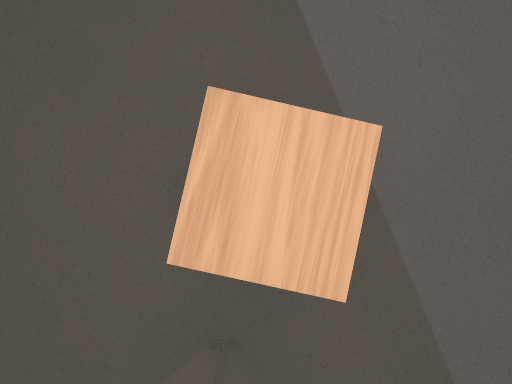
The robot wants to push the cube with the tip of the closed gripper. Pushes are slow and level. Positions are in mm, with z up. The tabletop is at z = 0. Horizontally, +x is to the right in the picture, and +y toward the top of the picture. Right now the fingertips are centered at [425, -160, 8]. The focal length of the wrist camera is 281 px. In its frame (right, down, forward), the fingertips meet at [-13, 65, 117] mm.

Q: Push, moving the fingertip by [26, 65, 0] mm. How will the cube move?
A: It slides, and turns counterclockwise by about 20° (seen from above).

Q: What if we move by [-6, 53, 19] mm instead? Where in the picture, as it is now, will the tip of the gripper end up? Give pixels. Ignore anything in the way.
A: [205, 224]
